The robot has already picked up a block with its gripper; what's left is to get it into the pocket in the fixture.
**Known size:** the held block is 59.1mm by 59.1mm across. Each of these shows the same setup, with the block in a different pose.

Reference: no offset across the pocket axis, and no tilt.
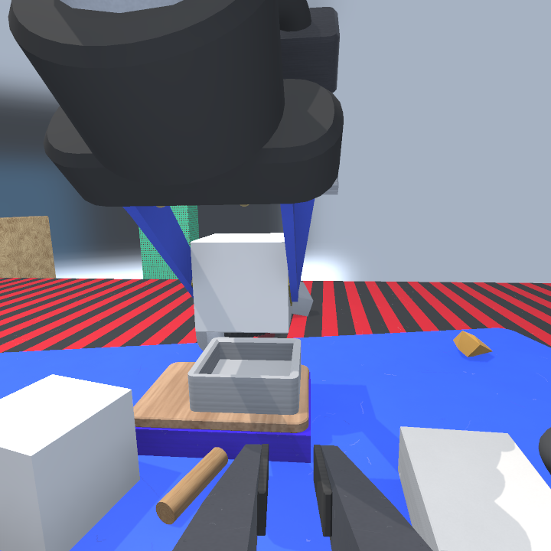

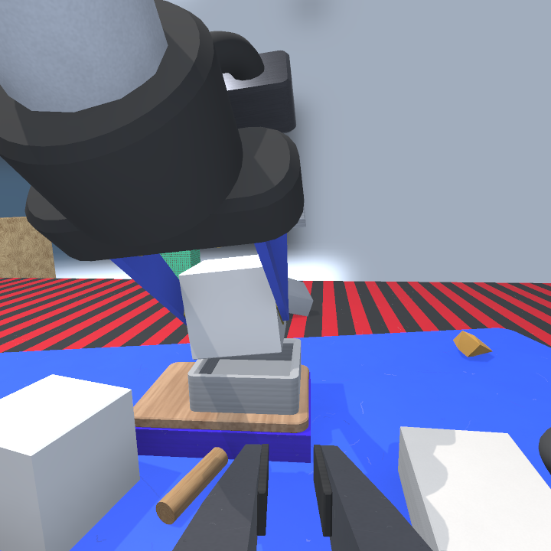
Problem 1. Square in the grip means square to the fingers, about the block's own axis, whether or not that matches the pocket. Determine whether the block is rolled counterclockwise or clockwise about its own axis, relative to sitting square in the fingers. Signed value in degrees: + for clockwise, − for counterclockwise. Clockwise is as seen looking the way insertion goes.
0.0
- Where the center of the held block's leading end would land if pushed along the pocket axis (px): (244, 352)
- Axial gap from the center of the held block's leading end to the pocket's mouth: 9 mm

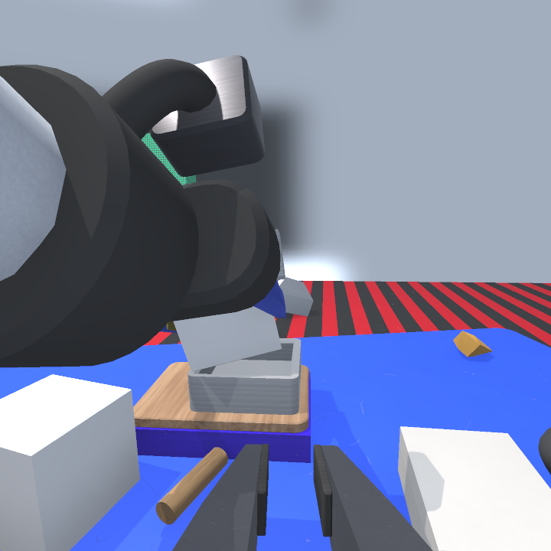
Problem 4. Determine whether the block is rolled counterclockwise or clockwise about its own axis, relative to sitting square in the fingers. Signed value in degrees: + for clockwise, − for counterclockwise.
-11.8
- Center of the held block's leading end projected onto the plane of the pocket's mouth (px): (236, 355)
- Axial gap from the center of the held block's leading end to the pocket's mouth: 14 mm

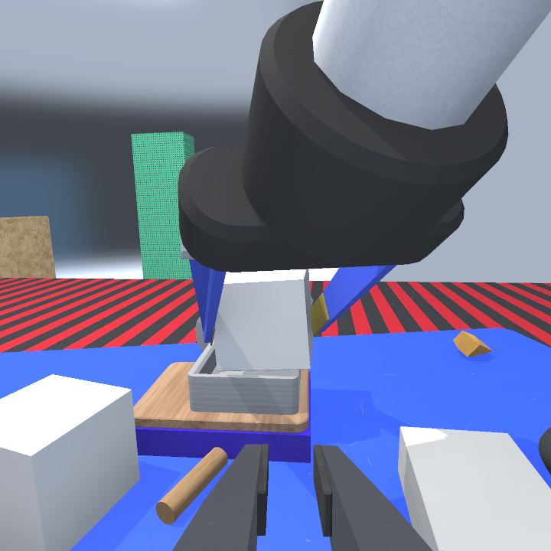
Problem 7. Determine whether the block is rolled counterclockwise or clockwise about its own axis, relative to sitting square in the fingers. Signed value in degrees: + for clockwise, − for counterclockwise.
22.5
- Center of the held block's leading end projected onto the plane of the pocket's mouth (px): (270, 357)
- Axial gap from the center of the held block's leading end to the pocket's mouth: 4 mm

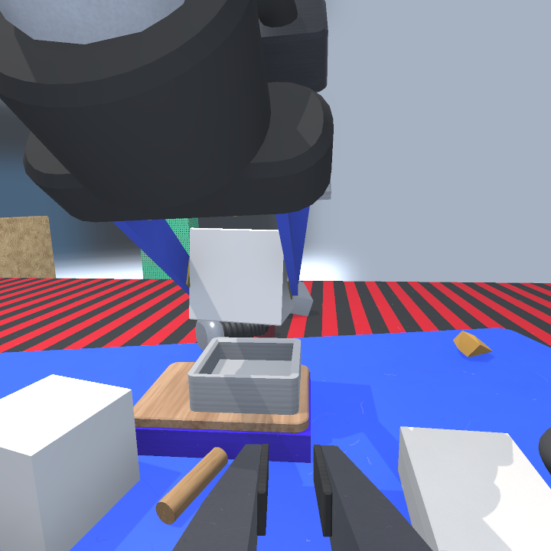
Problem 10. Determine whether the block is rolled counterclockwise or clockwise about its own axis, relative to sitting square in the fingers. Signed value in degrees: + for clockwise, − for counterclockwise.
4.8
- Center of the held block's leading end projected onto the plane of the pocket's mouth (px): (247, 356)
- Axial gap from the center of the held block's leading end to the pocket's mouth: 31 mm
